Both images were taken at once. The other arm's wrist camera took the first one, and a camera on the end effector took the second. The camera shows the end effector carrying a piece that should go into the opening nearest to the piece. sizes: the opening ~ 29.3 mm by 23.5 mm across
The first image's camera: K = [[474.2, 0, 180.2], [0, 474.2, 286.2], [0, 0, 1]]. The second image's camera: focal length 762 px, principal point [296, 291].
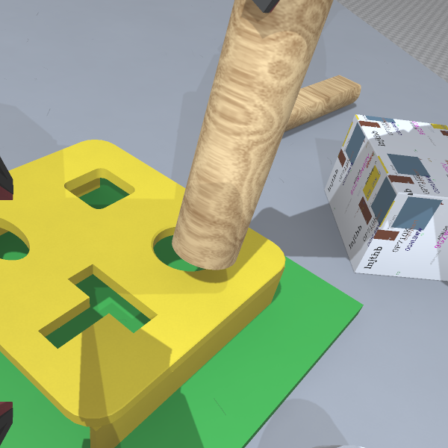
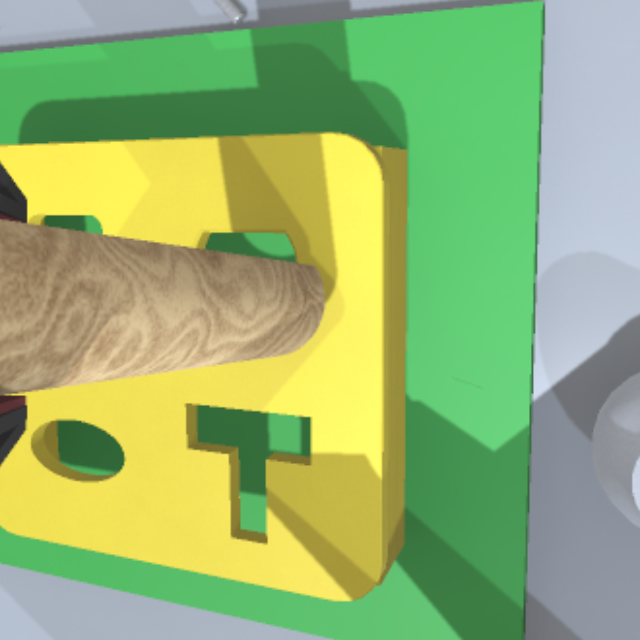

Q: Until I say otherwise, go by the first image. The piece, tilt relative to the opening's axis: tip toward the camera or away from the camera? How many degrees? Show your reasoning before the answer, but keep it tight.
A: Tip at [204, 248]
50 mm back along its center line: [242, 129]
If it were straight, that would be at [228, 135]
The difference has a component of 9.8 px away from the camera
At about 1.44 px/mm, that's 9.8 / 1.44 = 6.8 mm
Its tail end leans asin(6.8 / 50) = 8° that way, so its tip points toward the camera
So: Toward, 8°
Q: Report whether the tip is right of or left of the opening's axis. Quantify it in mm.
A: Right, 7.6 mm
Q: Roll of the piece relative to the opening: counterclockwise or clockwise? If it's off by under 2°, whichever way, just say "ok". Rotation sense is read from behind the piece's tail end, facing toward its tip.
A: Counterclockwise
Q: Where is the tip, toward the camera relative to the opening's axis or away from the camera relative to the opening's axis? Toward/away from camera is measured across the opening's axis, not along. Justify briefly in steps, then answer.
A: The first image: tip at [204, 248], opening at [186, 246]
The second image: tip at [271, 299], opening at [242, 267]
Let g be the gap along the axis, d the offset away from the first image's camera, and s the offset to the right in the first image
s ≈ 7.6 mm
In the first image it looks 0.3 mm out along the axis: 0.76 g + 0.65 d - 0.02 s = 0.3
In the second image it looks 8.9 mm across the axis (down is positive): -0.95 d - 0.32 s = 8.9
Solving: g = 10.8 mm, d = -11.9 mm
So: Toward
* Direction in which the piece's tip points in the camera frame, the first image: [-0.22, 0.76, 0.61]
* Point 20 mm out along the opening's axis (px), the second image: [204, 277]
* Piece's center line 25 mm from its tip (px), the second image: [222, 298]
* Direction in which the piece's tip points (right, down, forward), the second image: [0.38, 0.02, 0.92]
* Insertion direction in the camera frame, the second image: [0.38, -0.14, 0.91]
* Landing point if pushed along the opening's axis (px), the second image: [289, 292]
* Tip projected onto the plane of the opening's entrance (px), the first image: [200, 268]
